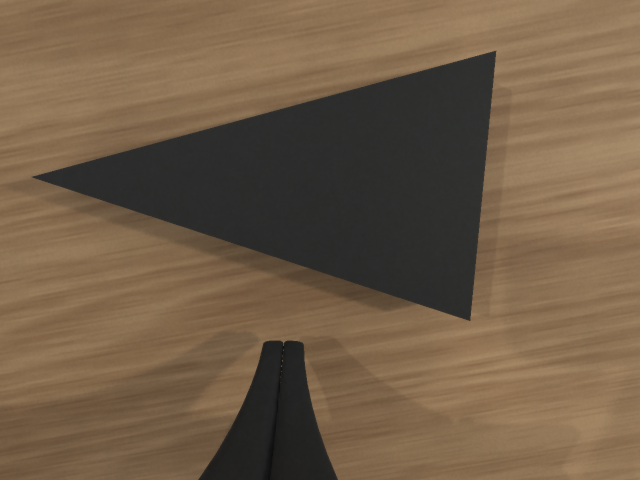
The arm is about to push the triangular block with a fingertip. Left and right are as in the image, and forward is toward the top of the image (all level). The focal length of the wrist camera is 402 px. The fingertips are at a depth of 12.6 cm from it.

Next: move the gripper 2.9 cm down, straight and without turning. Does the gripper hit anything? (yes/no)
yes

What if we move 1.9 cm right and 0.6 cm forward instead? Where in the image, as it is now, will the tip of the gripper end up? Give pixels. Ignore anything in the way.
(345, 327)

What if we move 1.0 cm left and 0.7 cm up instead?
(246, 355)

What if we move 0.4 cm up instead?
(282, 349)

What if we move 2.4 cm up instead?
(276, 382)
